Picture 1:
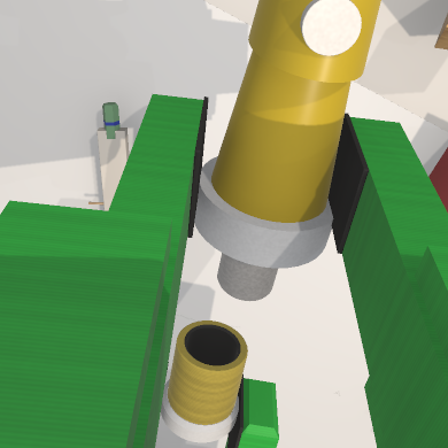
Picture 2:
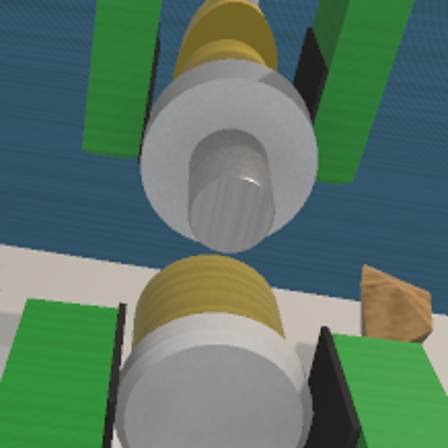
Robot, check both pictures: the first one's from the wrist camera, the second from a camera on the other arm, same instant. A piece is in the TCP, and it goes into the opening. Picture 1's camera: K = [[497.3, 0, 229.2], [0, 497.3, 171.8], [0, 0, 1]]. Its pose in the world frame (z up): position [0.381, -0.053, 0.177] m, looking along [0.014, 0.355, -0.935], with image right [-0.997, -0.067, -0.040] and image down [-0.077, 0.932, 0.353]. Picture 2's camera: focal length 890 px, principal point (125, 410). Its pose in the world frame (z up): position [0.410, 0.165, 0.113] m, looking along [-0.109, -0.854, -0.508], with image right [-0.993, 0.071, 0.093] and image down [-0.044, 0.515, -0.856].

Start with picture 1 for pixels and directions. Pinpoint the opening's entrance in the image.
(212, 344)
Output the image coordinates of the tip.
(244, 281)
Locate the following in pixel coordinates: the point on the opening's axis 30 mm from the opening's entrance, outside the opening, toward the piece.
(231, 259)
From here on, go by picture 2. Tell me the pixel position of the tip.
(231, 216)
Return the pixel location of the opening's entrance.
(206, 321)
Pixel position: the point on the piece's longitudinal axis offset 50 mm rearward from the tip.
(224, 106)
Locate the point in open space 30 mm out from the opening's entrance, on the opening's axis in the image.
(201, 244)
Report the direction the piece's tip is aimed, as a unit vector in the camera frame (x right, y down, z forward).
[-0.06, 0.64, -0.77]
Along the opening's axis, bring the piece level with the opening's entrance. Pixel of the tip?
(241, 284)
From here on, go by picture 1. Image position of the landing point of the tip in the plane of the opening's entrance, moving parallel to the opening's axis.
(225, 362)
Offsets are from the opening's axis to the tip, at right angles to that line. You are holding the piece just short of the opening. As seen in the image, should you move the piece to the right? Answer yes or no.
No
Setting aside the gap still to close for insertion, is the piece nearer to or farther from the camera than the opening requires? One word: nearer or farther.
nearer
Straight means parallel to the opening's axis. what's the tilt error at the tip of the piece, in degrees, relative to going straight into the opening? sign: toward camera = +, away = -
-7°
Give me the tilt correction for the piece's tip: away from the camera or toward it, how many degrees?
Toward the camera, 7°
